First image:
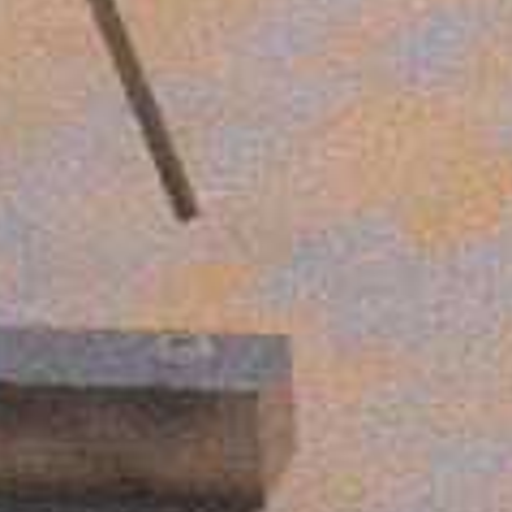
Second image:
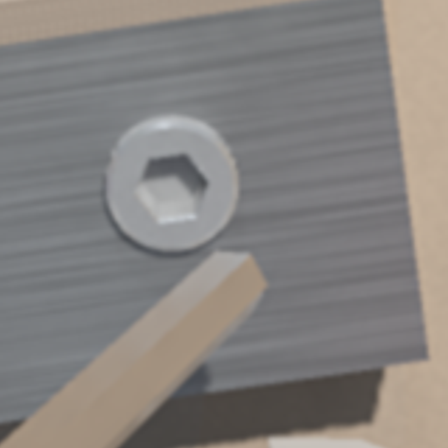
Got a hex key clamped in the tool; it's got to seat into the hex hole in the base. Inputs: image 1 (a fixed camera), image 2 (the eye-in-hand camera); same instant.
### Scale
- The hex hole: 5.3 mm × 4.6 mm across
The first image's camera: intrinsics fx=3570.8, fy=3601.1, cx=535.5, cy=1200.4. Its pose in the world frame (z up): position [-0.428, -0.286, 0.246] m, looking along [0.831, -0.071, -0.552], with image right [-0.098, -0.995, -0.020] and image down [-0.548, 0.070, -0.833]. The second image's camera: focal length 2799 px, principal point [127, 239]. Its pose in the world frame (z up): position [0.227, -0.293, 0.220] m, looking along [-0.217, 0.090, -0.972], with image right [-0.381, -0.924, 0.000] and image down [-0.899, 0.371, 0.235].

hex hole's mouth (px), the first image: [182, 341]
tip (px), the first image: [190, 219]
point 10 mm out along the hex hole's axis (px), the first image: [178, 286]
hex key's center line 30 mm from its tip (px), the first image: [121, 50]
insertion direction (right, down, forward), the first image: [0.02, 0.83, 0.55]
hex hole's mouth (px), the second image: [172, 187]
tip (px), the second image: [234, 281]
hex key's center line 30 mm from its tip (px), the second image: [73, 434]
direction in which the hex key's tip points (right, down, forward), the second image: [0.33, -0.26, 0.91]
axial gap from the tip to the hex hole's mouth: 22.5 mm
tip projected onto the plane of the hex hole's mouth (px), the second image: [223, 203]
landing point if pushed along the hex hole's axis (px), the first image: [199, 345]

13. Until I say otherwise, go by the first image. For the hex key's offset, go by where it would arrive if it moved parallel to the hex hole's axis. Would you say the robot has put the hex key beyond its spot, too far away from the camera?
No

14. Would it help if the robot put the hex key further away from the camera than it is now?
Yes

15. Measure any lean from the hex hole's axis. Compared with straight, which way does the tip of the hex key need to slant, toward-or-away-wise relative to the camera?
Away from the camera

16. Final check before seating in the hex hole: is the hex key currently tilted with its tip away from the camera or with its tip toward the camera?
It is tilted with its tip 5° toward the camera.

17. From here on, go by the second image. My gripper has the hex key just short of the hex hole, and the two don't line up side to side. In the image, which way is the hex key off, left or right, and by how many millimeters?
Right, 3.7 mm
